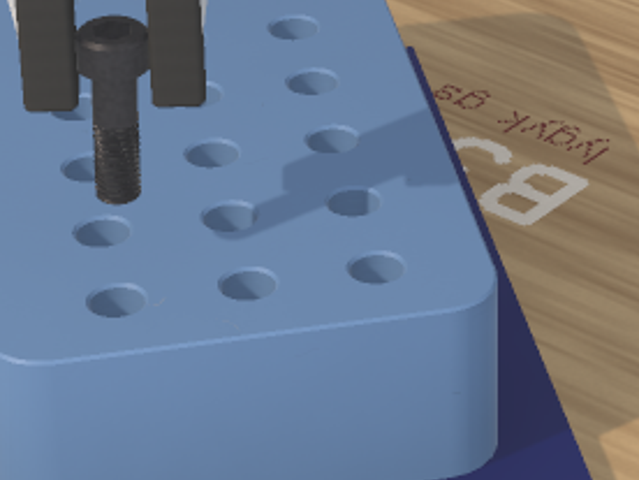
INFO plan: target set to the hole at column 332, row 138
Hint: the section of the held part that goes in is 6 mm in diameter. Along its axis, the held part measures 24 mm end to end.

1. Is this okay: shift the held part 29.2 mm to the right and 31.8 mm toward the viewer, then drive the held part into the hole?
No. That move goes the wrong way. Shift the held part 29.2 mm to the right and 31.8 mm away from the viewer. Then push it straight in.
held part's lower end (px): (118, 194)
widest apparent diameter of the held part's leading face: 45 px
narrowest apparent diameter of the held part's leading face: 23 px
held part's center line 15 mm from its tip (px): (114, 93)
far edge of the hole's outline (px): (331, 126)
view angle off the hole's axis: 59°
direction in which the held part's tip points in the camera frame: [-0.06, 0.89, 0.45]
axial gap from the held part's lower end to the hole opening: 12.2 mm
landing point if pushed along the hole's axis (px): (123, 272)
